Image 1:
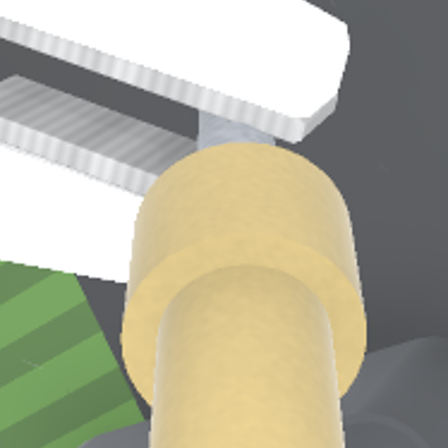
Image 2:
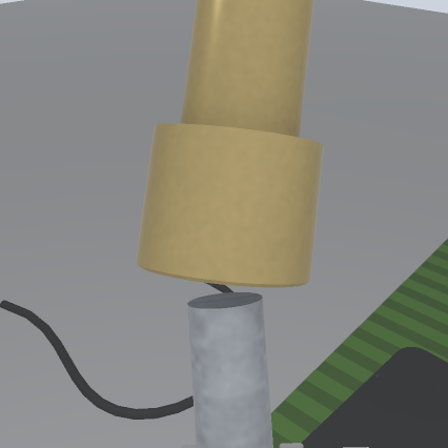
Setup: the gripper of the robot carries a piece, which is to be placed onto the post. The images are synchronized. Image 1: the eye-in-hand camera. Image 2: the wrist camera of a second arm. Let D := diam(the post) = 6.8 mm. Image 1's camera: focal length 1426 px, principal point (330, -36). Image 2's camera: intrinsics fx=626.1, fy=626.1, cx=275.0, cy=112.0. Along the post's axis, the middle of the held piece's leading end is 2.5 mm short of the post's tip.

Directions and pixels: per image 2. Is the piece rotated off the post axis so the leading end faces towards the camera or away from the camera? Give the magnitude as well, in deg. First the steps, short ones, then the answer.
If it were straight, the piece would be seen about 81° from end-on
It's seen about 83° from end-on
Its back end leans 83 - 81 = 2° away from the camera, so its leading end points towards the camera
Answer: 2° towards
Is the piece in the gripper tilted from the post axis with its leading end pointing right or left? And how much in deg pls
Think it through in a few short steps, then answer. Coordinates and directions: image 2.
Leading end at (223, 272)
20 mm back along its center line: (248, 58)
If it were straight, that would be at (209, 56)
The difference has a component of 39.4 px right
At about 10.58 px/mm, that's 39.4 / 10.58 = 3.7 mm
Its back end leans asin(3.7 / 20) = 11° that way, so its leading end points left
Answer: 11° left
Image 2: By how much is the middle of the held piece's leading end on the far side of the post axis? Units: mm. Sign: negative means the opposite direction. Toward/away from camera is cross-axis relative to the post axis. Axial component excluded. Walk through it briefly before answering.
Image 2: leading end at (223, 272), post at (225, 300)
Image 1: leading end at (242, 237), post at (241, 225)
Let g be the gap along the axis, d the offset away from image 2's camera, and s the offset to the right in image 2
s ≈ 0.0 mm
In image 2 it looks 2.4 mm out along the axis: 0.98 g + 0.19 d = 2.4
In image 1 it looks 0.1 mm across the axis (right is positive): 0.97 d - 0.26 s = 0.1
Solving: g = 2.4 mm, d = 0.1 mm
Answer: 0.1
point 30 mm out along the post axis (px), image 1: (252, 420)
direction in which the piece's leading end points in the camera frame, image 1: [-0.07, -0.35, 0.93]
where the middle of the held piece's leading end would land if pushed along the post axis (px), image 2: (225, 299)
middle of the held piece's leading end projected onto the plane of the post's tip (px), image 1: (241, 225)
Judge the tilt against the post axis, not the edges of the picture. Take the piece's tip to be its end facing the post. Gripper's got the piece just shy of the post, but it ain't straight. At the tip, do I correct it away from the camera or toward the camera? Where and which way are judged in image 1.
Away
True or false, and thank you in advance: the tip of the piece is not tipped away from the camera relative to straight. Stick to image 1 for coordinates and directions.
True
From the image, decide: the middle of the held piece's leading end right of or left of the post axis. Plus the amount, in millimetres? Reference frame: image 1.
0.1 mm right
